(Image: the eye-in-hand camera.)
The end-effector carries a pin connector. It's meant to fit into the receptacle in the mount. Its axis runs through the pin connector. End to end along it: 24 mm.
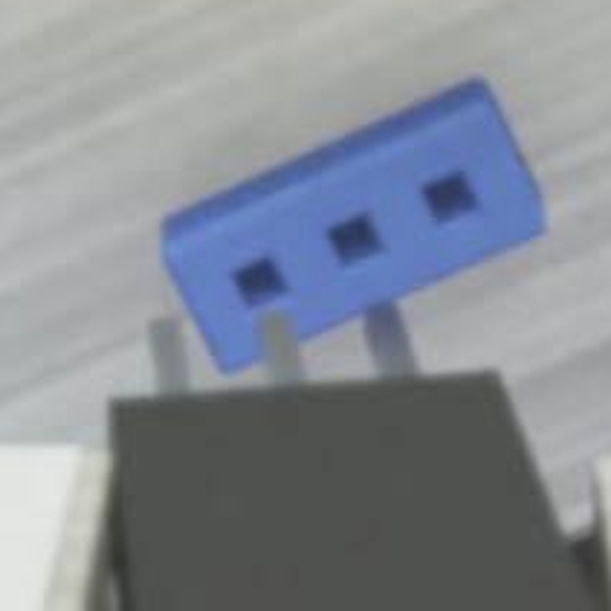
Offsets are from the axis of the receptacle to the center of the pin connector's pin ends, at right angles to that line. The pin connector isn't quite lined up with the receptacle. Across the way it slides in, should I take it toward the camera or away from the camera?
toward

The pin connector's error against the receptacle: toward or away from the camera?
Away

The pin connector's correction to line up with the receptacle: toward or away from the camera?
Toward

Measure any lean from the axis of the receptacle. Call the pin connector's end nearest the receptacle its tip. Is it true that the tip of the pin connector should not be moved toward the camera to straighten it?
Yes

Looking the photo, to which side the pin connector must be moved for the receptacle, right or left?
Right

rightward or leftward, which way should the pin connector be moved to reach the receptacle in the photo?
rightward

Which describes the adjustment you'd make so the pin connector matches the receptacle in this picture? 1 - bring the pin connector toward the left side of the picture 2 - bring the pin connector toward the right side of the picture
2

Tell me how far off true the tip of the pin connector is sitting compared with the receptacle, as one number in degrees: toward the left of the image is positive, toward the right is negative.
7°

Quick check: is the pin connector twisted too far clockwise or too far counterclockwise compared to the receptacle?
clockwise

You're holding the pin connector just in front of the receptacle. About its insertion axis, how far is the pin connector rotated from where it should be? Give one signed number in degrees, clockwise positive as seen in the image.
+25°
